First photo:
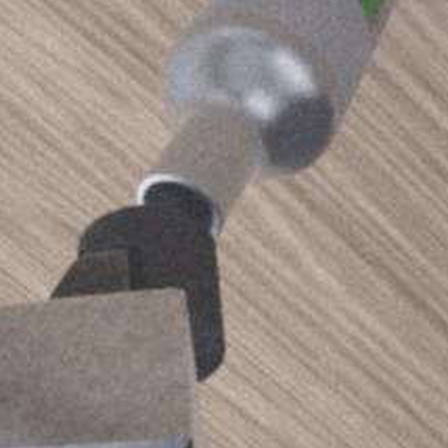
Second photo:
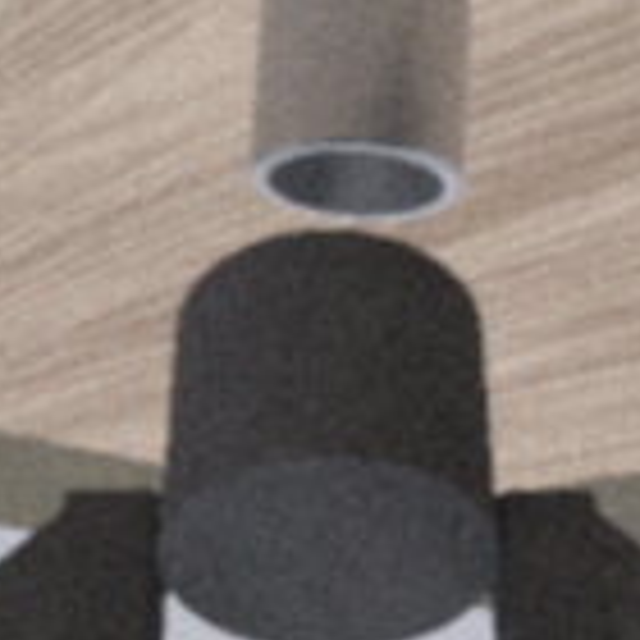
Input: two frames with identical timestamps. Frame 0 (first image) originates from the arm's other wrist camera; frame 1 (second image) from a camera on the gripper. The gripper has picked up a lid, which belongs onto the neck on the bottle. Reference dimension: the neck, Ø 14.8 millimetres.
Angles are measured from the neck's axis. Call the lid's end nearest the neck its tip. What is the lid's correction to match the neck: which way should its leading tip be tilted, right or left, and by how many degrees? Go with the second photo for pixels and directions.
Right, 3 degrees

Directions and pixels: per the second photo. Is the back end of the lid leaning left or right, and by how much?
Right, 3°

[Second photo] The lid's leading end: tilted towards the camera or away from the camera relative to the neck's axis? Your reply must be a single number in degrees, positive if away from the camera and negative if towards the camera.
26

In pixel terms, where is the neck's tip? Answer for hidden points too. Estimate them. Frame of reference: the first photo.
(177, 210)

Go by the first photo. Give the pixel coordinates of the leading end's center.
(146, 251)

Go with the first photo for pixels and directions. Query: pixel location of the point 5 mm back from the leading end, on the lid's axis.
(147, 277)

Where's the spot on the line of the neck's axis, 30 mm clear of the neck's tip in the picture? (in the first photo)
(86, 354)

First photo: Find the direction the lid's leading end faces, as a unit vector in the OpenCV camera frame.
[0.00, -0.81, 0.58]

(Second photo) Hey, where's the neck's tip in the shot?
(355, 184)

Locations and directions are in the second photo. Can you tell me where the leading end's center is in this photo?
(329, 336)

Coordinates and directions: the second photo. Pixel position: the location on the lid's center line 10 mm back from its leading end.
(329, 454)

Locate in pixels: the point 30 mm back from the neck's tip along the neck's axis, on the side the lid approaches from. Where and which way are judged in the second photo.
(330, 627)

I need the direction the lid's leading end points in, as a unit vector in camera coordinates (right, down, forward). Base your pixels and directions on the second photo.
[0.00, -0.81, 0.58]

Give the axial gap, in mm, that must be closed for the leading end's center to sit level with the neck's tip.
11 mm

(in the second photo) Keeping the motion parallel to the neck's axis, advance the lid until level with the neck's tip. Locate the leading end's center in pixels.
(338, 184)

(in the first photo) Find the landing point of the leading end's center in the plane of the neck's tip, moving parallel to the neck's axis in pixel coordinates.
(176, 205)

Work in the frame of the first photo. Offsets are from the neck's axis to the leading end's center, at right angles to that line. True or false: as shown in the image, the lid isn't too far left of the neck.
False

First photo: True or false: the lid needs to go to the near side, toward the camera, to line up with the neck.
False

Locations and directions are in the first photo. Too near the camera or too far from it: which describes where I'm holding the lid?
Too near the camera.
